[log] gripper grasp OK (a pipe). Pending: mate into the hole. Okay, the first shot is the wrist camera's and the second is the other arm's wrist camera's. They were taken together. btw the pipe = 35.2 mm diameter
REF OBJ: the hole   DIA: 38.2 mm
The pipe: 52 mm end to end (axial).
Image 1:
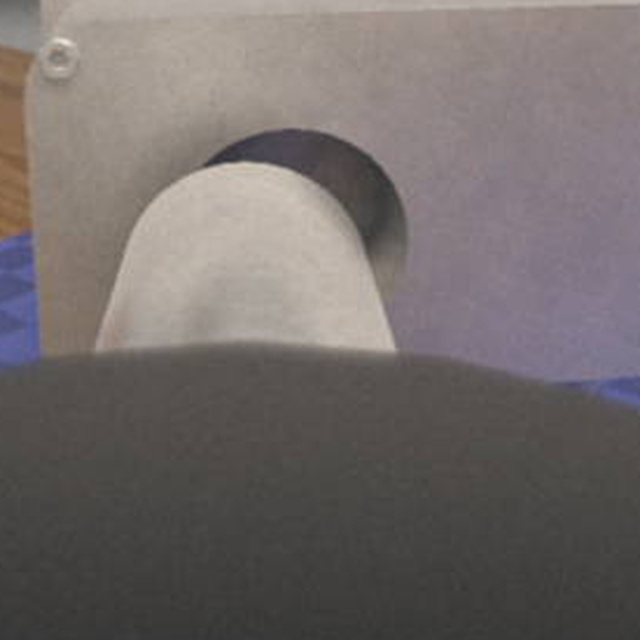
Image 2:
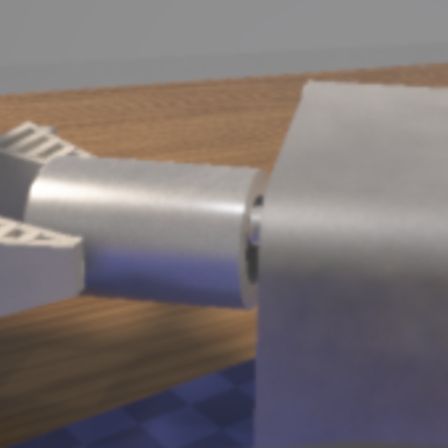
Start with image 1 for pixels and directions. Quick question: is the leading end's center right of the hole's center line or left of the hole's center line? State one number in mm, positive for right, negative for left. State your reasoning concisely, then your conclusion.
Leading end at (245, 278), hole at (288, 247)
Gap along the axis ≈ 10.1 mm
Pushed straight in, it lands at (238, 251)
Its miss has a component of 48.9 px left
Scale that way ≈ 6.45 px/mm
Offset = 48.9 / 6.45 = 7.6 mm
Final answer: -7.6
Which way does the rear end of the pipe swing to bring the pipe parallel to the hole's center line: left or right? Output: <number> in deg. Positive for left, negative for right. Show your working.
Leading end at (245, 278)
10 mm back along its center line: (245, 312)
If it were straight, that would be at (253, 310)
The difference has a component of 8.1 px left
At about 7.54 px/mm, that's 8.1 / 7.54 = 1.1 mm
Its rear end leans asin(1.1 / 10) = 6° that way, so its leading end points right
Final answer: -6
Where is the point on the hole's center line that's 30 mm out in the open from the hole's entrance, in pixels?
(325, 341)
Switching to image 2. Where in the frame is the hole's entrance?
(294, 252)
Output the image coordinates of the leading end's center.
(256, 239)
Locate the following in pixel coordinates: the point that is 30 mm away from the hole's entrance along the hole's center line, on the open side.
(169, 245)
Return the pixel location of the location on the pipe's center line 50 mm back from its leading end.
(63, 224)
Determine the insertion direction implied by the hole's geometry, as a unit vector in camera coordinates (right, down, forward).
[1.00, 0.06, 0.01]
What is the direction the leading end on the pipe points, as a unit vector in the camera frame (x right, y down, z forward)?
[0.99, 0.07, -0.10]
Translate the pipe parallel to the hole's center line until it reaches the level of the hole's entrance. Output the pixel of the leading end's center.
(297, 241)
